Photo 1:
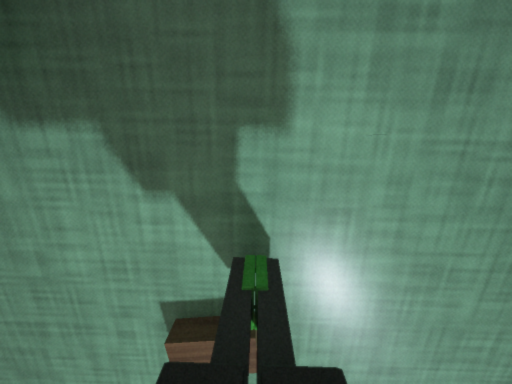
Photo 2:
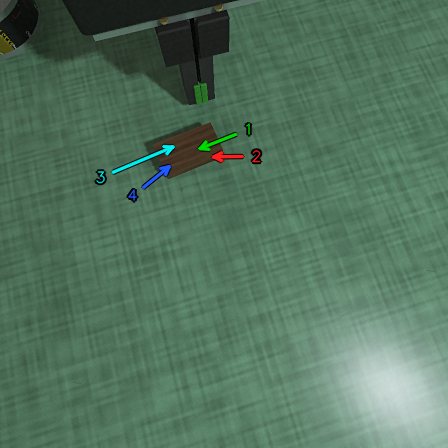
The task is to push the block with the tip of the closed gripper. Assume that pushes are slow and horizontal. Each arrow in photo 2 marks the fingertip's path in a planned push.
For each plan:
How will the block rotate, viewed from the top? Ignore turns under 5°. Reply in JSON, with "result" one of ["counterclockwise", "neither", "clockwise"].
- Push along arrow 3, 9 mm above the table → {"result": "clockwise"}
